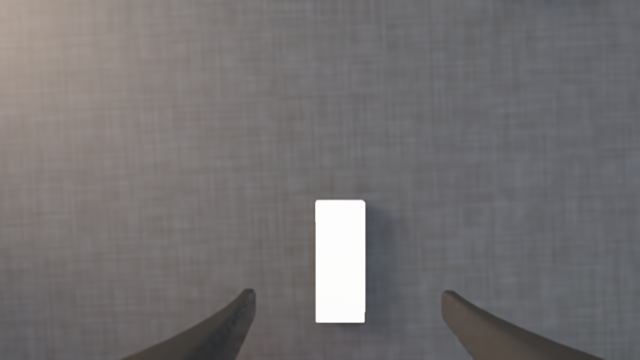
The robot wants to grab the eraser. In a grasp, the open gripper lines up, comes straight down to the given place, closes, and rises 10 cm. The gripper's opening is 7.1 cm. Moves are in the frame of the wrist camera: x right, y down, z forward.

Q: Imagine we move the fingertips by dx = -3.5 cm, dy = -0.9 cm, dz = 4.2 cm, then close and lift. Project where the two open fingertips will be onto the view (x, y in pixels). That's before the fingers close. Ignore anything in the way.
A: (197, 257) and (343, 258)

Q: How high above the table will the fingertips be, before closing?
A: 0.7 cm

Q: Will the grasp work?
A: No
